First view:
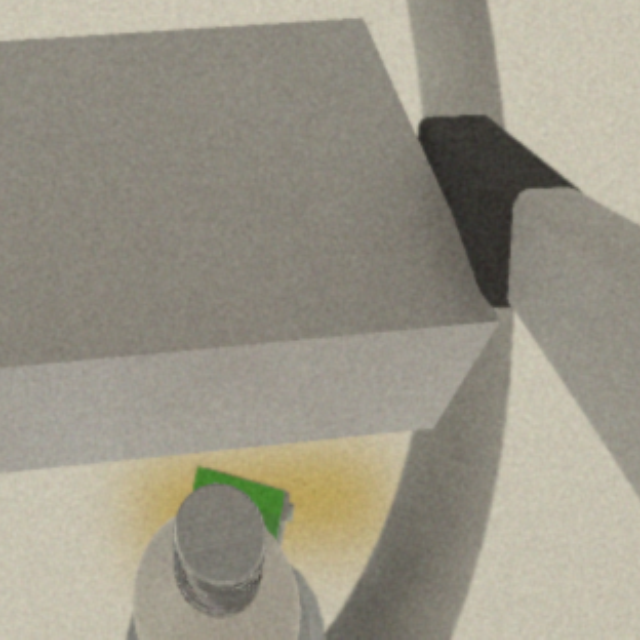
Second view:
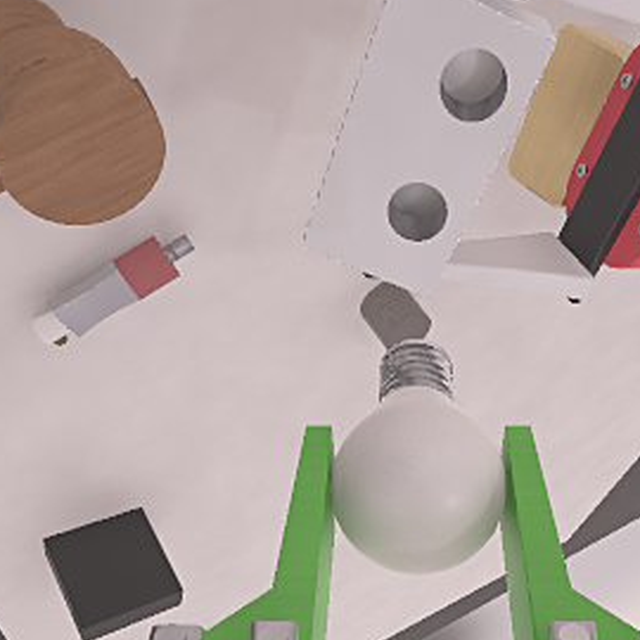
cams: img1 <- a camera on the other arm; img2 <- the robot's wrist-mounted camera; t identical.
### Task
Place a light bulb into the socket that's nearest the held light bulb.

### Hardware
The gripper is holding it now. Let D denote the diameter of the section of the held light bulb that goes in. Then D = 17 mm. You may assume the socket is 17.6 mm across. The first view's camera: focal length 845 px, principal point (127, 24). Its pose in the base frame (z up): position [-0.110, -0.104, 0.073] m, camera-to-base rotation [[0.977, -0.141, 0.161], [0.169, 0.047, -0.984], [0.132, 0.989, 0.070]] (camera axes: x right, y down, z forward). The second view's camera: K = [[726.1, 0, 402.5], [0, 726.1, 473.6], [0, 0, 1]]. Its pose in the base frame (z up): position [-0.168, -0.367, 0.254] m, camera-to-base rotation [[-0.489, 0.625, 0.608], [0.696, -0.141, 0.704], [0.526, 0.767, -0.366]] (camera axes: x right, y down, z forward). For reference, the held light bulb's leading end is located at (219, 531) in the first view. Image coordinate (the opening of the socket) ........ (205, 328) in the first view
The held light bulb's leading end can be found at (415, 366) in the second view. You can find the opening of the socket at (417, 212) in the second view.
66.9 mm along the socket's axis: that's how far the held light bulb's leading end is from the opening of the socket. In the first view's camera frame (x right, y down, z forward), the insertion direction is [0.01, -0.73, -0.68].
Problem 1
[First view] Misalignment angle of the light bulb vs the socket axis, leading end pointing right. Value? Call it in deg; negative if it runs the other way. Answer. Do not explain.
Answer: -4
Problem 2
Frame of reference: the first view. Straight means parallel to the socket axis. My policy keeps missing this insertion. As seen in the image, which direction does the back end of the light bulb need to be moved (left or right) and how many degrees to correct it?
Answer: Left, 4 degrees
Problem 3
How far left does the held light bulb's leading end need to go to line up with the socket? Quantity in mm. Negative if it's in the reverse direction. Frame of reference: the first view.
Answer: 7.6
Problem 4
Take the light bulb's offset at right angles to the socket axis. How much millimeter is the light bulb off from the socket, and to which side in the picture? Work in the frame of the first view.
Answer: 7.6 mm to the right
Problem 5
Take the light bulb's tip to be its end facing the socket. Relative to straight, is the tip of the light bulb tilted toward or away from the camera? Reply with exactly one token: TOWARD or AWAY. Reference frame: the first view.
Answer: AWAY
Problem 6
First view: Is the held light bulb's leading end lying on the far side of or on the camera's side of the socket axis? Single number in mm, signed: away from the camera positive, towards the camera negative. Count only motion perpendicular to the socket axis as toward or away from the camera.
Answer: -1.5
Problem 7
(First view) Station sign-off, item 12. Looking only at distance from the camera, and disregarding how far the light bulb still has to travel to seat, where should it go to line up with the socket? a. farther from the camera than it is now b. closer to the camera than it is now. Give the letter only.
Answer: a
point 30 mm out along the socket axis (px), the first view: (191, 425)
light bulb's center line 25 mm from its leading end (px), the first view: (216, 580)
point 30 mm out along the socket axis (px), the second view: (414, 260)
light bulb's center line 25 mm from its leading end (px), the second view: (417, 442)
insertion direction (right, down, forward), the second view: [0.04, -0.68, 0.73]
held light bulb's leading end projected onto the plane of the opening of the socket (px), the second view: (421, 237)
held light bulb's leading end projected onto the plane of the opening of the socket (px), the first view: (263, 355)
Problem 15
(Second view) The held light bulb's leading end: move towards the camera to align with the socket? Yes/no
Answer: yes
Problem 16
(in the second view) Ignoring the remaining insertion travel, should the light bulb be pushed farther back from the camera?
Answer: No.
